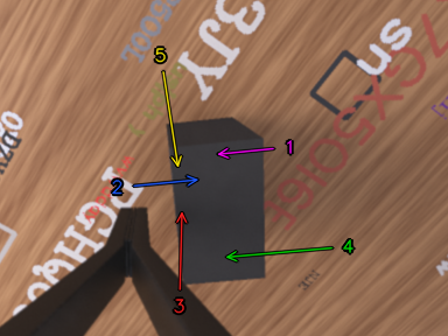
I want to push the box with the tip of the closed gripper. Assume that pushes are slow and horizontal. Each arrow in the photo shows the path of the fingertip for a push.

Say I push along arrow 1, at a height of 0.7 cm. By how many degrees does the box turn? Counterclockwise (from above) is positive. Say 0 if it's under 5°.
31
